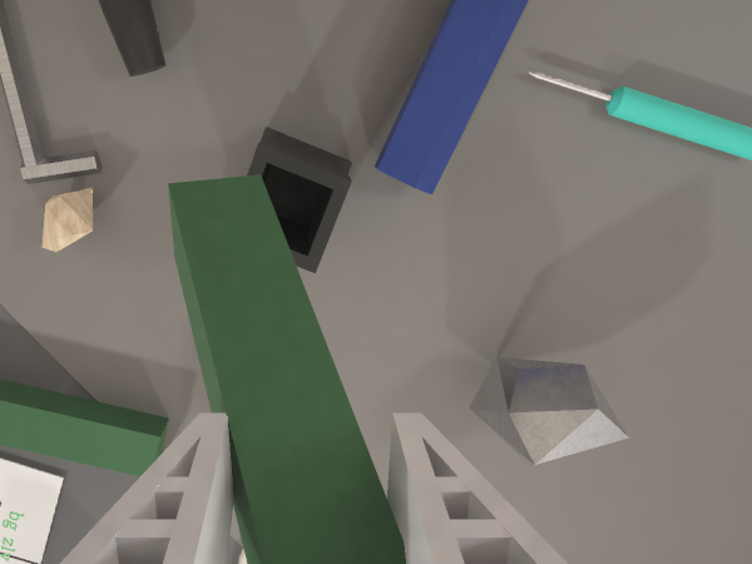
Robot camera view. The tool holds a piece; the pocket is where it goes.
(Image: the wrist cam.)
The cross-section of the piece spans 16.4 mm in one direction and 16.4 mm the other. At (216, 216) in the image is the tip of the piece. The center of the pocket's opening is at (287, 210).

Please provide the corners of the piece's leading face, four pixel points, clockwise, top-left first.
(167, 182), (260, 173), (258, 247), (174, 257)
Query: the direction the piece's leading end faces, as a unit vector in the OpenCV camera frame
[-0.26, -0.75, 0.61]
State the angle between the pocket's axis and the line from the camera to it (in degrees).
7
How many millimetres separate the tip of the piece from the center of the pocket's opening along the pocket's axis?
Hard to tell from nearly end-on: roughly 32 to 51 mm. A side view would help.
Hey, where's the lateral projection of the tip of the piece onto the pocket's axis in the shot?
(279, 241)
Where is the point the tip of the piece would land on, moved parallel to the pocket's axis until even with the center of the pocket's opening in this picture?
(239, 191)
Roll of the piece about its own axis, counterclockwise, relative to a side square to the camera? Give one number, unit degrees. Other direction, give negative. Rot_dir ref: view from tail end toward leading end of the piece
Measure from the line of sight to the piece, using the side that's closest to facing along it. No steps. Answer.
-13
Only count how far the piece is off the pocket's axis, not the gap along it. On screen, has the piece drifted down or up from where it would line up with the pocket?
Up
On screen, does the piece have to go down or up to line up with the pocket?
Down
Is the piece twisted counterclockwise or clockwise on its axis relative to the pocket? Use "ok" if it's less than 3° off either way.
counterclockwise
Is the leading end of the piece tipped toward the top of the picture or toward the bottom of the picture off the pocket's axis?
up
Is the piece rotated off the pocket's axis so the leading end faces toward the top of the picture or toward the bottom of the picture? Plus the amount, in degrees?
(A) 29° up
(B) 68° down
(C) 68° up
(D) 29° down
A
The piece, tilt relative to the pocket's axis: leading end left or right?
left
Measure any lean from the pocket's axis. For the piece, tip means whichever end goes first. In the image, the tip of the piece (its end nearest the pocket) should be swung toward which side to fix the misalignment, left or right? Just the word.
right
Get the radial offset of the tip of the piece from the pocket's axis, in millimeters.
12.6
